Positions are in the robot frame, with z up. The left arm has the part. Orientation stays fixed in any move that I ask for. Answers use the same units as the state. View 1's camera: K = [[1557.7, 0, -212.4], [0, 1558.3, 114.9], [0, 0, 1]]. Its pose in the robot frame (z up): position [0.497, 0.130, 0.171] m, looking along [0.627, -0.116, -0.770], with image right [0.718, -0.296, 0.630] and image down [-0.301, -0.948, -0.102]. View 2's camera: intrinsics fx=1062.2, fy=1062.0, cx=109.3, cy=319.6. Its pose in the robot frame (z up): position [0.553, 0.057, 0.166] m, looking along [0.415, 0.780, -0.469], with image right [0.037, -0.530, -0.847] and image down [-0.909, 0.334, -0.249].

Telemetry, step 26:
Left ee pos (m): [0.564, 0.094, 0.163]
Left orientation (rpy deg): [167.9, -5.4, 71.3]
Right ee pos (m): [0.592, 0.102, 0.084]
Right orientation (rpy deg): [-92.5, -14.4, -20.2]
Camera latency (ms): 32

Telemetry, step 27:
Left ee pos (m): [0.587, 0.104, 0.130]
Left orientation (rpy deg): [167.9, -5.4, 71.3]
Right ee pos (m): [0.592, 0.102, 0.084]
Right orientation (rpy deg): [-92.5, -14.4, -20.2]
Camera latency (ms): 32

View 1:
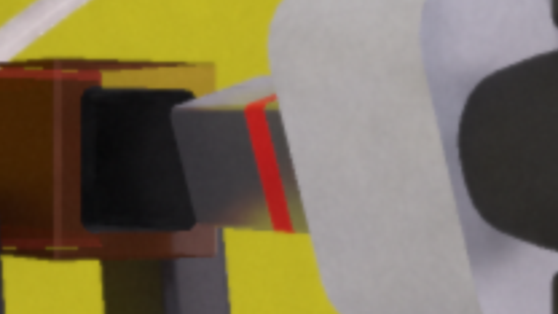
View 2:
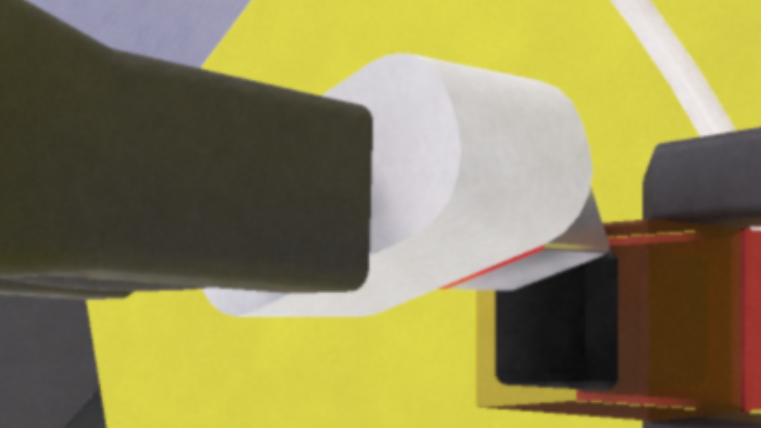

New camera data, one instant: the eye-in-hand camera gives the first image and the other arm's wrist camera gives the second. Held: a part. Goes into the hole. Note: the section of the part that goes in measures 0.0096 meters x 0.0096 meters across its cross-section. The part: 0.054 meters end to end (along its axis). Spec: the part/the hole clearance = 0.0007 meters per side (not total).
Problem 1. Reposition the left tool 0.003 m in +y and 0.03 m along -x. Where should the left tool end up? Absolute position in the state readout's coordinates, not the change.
[0.557, 0.107, 0.130]

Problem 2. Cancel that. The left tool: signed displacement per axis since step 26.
[0.023, 0.010, -0.033]
